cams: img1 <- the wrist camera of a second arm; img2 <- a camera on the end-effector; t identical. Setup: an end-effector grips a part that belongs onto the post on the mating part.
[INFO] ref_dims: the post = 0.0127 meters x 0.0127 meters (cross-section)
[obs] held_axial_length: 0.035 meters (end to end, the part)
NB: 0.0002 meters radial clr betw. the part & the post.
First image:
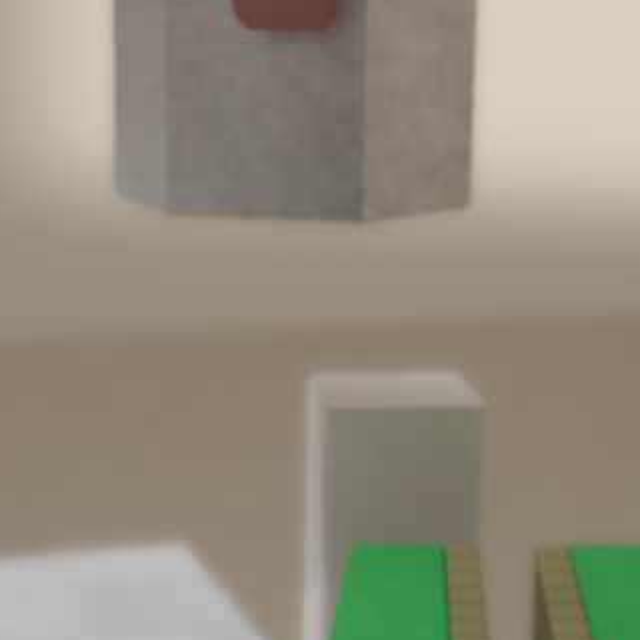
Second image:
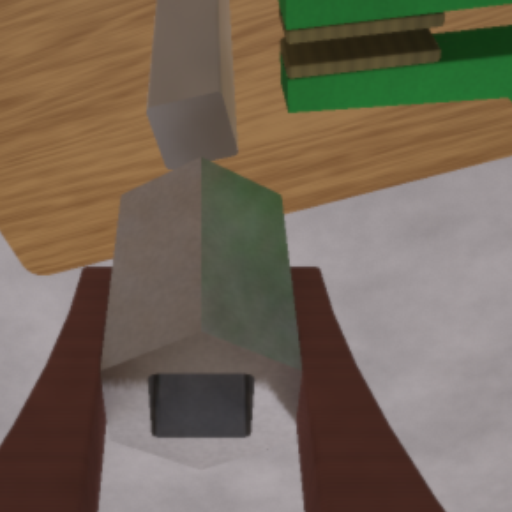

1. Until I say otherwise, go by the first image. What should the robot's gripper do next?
Twist the part 15 deg counterclockwise, as seen from its rear end. Move the part 8 mm right. Then push it straight on.
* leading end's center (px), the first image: [290, 202]
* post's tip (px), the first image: [394, 389]
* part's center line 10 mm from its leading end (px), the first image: [292, 73]
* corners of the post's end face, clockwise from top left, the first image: [306, 373], [456, 372], [488, 406], [324, 408]
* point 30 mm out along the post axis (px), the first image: [403, 7]
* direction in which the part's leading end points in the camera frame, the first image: [-0.03, 0.98, 0.19]
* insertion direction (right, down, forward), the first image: [-0.03, 0.98, 0.19]
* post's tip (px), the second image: [193, 132]
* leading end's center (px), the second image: [201, 229]
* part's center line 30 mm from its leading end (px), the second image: [201, 376]
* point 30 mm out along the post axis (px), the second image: [191, 253]
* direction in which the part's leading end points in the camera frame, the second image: [0.00, -0.68, 0.74]
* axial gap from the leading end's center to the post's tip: 15 mm
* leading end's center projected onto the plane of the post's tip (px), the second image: [201, 173]
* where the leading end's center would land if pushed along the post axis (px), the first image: [288, 388]
